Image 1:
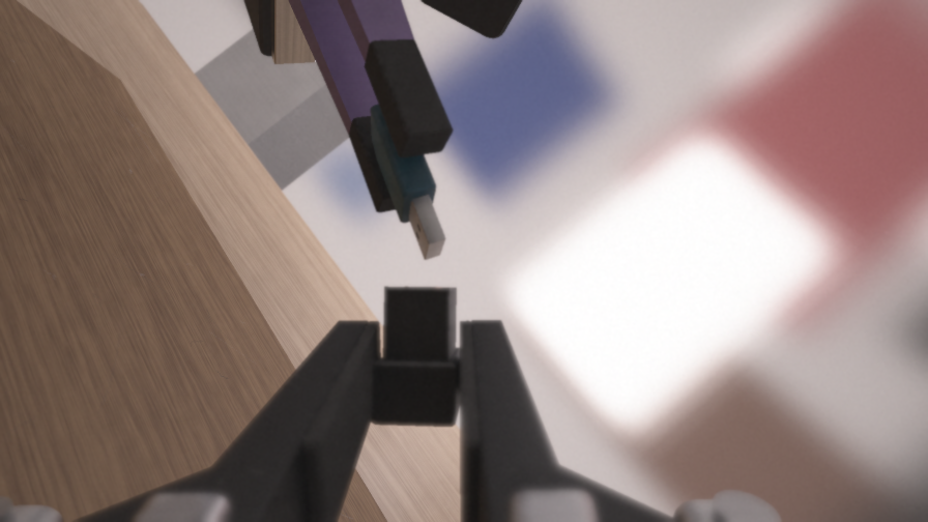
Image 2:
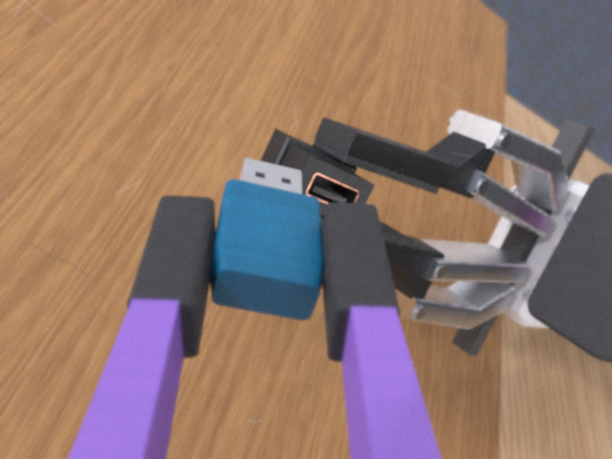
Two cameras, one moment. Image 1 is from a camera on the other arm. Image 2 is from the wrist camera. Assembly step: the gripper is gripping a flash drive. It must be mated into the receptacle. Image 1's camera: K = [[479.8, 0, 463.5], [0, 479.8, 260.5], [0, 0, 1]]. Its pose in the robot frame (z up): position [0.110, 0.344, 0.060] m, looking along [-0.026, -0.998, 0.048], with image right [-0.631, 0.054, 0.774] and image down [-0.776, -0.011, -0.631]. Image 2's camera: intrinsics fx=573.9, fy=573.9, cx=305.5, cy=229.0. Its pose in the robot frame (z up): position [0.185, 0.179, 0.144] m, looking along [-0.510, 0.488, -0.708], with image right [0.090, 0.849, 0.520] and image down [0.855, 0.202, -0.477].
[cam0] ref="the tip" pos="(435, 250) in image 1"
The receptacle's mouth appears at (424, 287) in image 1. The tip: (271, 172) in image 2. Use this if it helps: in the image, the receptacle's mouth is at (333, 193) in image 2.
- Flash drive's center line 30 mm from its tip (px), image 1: (394, 145)
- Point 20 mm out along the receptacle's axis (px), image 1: (425, 186)
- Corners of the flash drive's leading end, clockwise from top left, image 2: (244, 156), (301, 170), (296, 187), (240, 175)
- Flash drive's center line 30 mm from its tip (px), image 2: (267, 265)
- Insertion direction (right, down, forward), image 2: [-0.37, -0.34, 0.87]
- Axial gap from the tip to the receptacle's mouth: 9 mm
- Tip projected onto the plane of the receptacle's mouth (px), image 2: (258, 162)
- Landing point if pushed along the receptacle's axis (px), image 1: (434, 287)
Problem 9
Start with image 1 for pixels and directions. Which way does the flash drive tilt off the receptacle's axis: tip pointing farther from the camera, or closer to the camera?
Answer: Closer
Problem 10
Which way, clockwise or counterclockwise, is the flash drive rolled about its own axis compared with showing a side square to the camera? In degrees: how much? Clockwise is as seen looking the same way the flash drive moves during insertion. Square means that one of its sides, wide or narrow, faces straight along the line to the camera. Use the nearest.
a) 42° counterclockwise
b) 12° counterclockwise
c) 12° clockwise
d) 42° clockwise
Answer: b
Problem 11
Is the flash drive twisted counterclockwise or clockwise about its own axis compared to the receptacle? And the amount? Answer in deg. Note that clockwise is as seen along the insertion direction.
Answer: Counterclockwise, 15°
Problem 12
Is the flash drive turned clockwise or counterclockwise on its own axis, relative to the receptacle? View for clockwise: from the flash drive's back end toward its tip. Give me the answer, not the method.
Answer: Counterclockwise
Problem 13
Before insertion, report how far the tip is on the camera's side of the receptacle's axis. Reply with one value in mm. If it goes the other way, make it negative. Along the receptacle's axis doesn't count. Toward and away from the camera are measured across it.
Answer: -20
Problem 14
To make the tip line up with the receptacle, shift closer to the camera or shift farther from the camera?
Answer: Closer
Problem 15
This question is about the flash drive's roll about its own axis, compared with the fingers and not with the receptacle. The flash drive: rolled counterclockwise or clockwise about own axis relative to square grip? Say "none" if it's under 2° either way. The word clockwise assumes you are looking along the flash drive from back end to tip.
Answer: Clockwise
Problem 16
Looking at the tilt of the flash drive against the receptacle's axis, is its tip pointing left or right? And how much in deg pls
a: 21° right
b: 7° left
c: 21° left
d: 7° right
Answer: a
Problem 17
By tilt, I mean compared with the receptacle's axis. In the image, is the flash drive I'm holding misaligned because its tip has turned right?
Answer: Yes
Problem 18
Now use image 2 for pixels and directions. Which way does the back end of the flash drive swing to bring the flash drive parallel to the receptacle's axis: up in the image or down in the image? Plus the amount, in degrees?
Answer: Up, 15°
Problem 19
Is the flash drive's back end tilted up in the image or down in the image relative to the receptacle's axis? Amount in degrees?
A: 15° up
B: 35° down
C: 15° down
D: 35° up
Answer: C
